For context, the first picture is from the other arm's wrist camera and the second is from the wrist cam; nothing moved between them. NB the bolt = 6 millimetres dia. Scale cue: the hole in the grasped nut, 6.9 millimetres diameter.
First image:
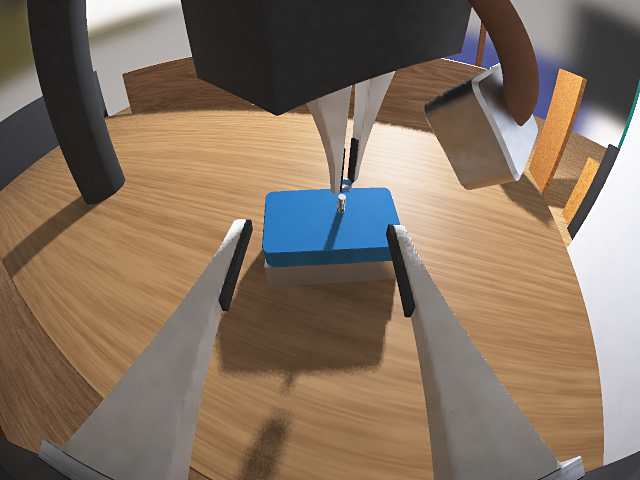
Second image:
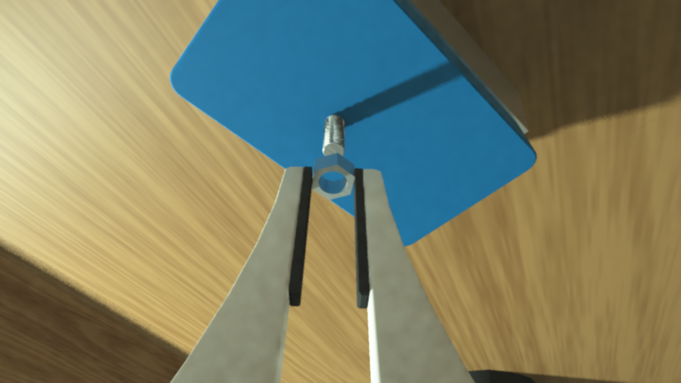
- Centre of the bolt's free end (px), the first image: x=342, y=196
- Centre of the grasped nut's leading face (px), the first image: x=344, y=188
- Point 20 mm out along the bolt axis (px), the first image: x=343, y=176
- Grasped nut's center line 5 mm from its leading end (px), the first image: x=344, y=182
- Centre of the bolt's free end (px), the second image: x=333, y=151
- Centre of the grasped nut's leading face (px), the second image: x=333, y=170
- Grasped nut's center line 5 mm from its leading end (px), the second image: x=332, y=182
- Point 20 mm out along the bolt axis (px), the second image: x=331, y=200
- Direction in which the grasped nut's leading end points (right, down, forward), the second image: [0.02, -0.65, 0.76]
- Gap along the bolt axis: 9.8 mm
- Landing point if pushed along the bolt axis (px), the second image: x=334, y=148
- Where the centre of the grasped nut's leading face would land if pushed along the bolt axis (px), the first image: x=343, y=197
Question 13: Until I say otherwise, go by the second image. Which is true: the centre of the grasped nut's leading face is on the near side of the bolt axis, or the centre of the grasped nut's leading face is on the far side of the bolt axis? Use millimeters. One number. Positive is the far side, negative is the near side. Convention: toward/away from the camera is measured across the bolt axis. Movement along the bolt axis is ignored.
-1.2
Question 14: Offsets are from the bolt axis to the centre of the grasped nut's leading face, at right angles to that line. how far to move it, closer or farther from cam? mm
farther, 1.2 mm
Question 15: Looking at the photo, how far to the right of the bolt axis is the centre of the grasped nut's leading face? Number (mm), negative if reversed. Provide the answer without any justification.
0.1
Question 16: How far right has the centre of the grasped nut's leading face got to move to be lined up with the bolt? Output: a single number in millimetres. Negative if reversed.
-0.1
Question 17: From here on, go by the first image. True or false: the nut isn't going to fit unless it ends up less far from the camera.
False
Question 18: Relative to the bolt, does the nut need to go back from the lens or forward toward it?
Back from the lens, 0.8 mm.
